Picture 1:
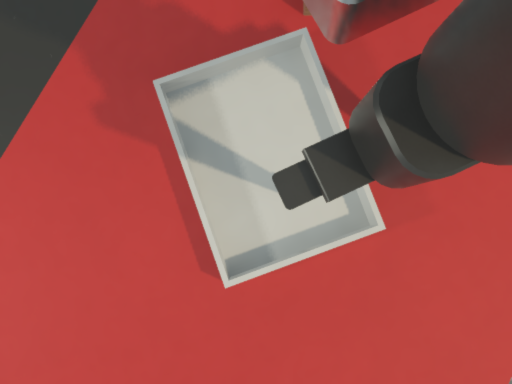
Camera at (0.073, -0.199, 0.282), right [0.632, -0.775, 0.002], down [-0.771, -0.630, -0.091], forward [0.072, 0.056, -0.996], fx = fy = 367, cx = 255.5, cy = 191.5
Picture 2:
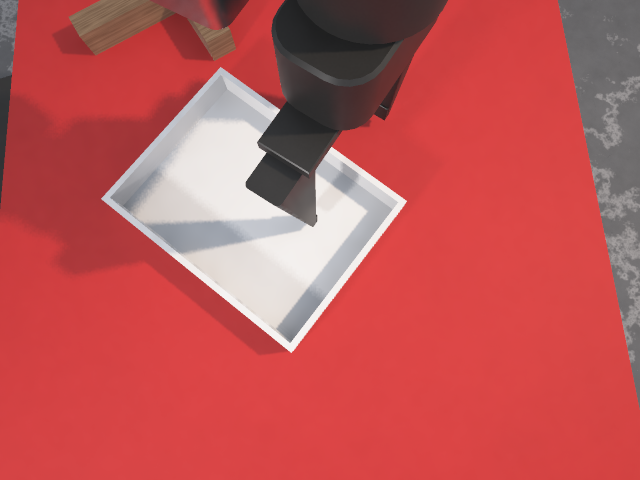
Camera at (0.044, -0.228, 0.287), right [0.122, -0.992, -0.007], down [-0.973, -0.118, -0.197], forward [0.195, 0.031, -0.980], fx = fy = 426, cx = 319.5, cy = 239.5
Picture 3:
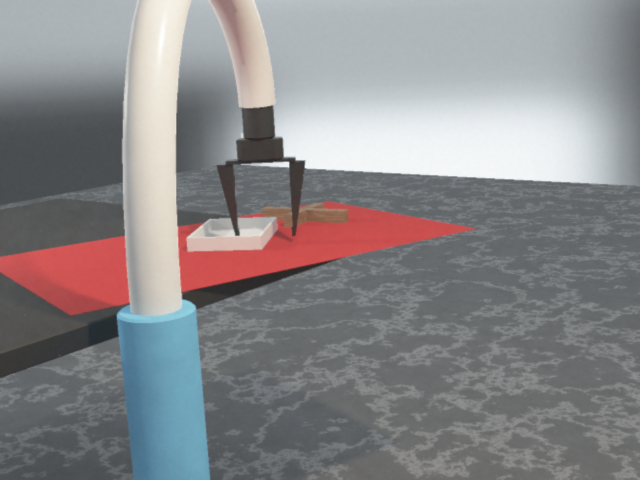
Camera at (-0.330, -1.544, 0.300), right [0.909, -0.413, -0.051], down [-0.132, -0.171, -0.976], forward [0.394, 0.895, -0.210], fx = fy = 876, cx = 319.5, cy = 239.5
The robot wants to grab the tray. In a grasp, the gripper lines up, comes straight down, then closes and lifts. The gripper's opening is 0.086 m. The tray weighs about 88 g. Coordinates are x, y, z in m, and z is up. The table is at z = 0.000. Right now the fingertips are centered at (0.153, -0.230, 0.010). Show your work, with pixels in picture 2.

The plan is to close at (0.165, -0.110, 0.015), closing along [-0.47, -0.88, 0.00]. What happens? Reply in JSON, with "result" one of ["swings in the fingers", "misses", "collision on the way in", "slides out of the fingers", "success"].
Open fingertips: (127, 95) and (224, 161)
Their height above the table: 0.015 m
Way in: clear.
The fingers overlap it by 0.006 m from their tips.
Width at the pads: 0.003 m
Once gripped, the pads press on it head-on.
Weight: about 88 g
Center of mass: (257, 206), 0.078 m horizontally from the middle of where it's gripped
The pads can hold that.
Answer: {"result": "success"}
